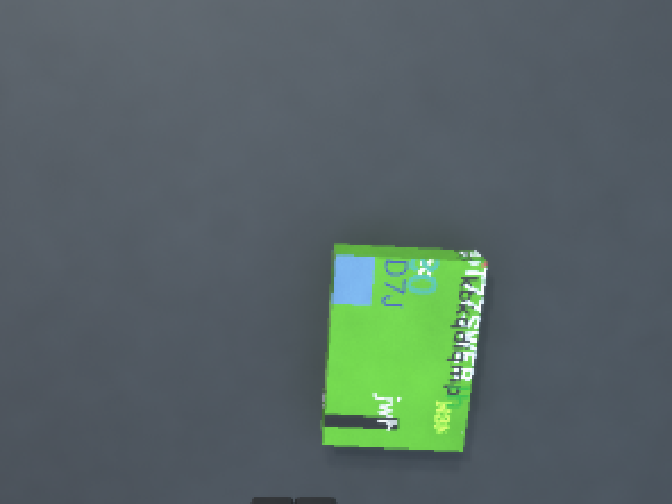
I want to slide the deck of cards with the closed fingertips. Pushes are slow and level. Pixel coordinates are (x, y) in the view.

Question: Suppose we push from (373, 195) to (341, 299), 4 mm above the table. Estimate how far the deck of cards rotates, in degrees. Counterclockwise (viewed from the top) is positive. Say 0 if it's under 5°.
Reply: 16

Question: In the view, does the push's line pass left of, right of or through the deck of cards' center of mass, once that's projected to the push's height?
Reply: Left of it

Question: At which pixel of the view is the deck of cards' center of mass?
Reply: (399, 348)
